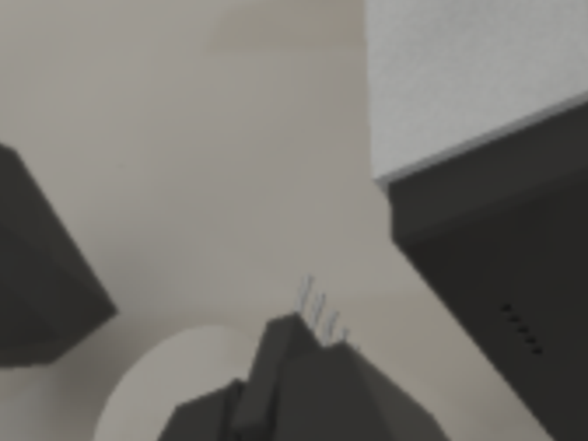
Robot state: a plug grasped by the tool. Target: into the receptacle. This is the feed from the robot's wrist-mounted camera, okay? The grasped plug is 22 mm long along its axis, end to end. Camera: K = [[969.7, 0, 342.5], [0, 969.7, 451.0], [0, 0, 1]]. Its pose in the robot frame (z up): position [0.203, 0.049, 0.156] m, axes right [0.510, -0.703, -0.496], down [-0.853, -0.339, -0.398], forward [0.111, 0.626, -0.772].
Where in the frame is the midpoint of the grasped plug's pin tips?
(332, 313)
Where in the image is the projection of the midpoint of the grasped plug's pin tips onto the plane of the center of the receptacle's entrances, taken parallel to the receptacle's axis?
(332, 270)
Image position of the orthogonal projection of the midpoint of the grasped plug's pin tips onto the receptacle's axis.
(527, 371)
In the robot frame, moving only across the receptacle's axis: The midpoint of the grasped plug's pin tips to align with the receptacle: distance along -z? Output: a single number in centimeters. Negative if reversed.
+2.15
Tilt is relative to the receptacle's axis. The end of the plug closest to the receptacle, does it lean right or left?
It leans right.
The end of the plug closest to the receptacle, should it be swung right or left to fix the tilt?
It should be swung left.
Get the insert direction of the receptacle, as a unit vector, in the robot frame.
[0.80, 0.60, 0.00]
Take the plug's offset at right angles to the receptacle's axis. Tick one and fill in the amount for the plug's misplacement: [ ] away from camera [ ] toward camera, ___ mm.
Toward camera, 14.6 mm
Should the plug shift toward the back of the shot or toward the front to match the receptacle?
Toward the back
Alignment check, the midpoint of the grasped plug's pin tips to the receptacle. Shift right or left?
Right
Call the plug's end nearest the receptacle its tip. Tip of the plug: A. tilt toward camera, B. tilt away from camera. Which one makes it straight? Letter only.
A
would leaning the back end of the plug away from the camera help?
yes
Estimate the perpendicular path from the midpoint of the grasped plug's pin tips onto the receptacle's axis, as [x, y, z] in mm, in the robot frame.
[8.2, -10.8, -21.5]
